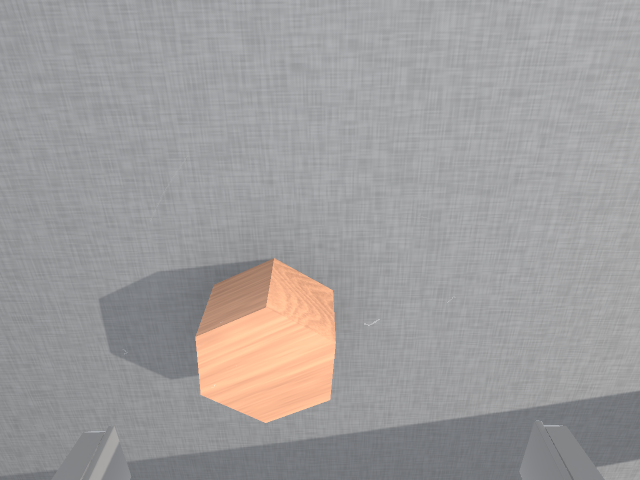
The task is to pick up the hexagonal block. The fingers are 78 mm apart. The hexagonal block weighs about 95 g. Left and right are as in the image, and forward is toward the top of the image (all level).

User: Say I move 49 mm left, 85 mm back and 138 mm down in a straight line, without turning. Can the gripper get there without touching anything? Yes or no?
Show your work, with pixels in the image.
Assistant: Path of the gripper's tip: (324, 448) to (231, 330)
Height above the table: 148 mm to 11 mm
After 130 mm, a finger hits the hexagonal block at (325, 337).
Answer: No
